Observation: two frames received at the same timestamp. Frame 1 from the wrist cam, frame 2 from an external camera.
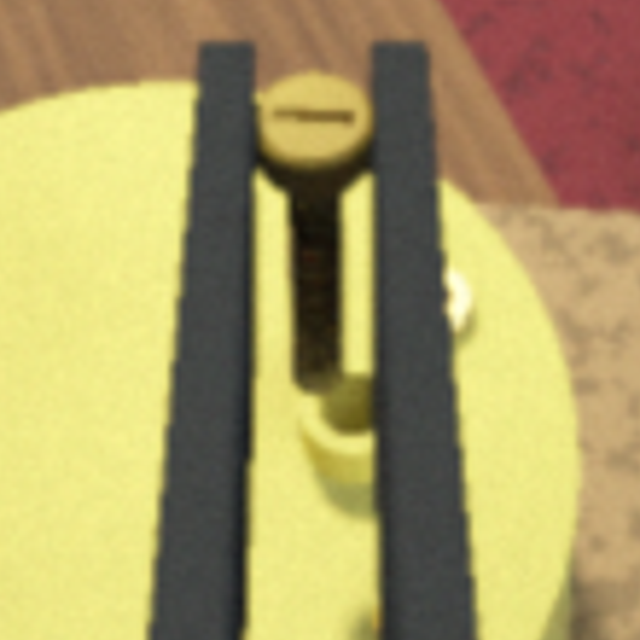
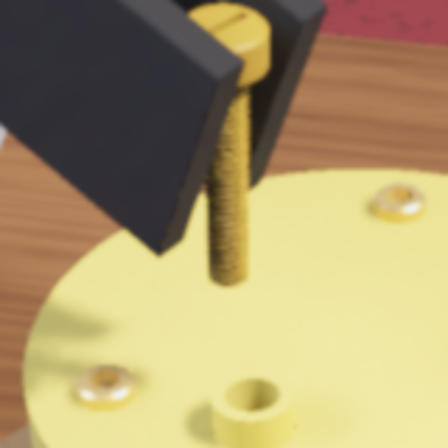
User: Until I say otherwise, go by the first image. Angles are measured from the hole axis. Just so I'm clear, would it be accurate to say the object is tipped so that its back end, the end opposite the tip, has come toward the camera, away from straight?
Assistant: No
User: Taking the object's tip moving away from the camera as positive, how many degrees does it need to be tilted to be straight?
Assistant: 4°
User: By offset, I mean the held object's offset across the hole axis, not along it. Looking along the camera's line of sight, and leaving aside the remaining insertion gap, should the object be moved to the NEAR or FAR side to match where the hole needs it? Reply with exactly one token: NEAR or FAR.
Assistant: FAR
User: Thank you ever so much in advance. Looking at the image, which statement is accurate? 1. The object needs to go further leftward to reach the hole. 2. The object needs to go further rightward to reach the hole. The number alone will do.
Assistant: 2
